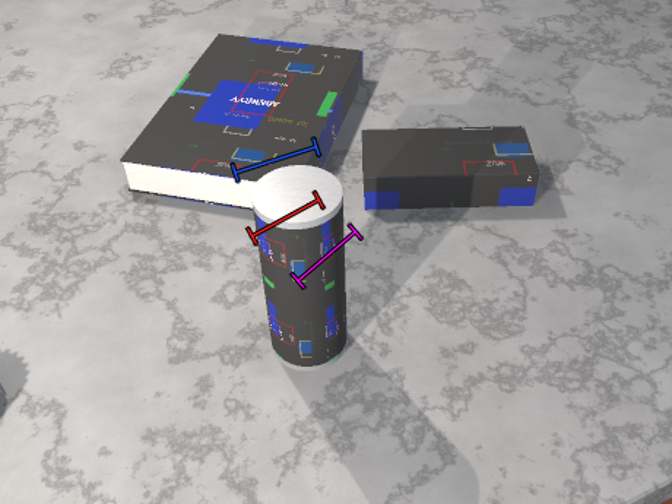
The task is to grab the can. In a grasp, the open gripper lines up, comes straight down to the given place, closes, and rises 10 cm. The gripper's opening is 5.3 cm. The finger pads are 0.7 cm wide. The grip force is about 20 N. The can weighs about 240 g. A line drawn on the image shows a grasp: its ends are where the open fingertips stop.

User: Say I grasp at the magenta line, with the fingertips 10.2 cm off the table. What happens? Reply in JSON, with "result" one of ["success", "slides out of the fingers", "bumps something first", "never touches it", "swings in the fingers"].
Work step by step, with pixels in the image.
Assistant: Open fingertips: [297, 280] and [355, 231]
Way in: clear.
The fingers overlap it by 3.2 cm from their tips.
They meet a corner or a slope.
That's too steep for friction to hold.
Answer: {"result": "slides out of the fingers"}
